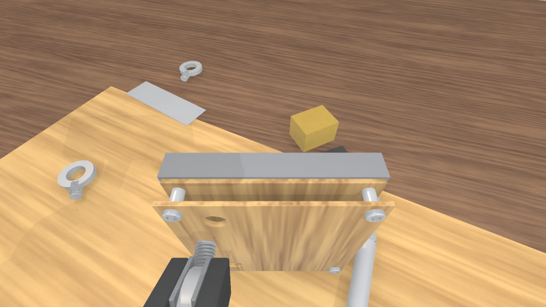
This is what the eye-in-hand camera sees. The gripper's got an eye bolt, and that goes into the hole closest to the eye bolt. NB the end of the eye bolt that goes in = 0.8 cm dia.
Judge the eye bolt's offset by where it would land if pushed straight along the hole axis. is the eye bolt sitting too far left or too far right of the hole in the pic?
too far left

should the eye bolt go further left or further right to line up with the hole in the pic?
further right

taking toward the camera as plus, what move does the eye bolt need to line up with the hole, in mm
+6 mm

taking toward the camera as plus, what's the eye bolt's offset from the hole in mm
-6 mm

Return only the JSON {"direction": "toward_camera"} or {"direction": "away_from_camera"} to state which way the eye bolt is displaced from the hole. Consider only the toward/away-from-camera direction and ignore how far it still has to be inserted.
{"direction": "away_from_camera"}
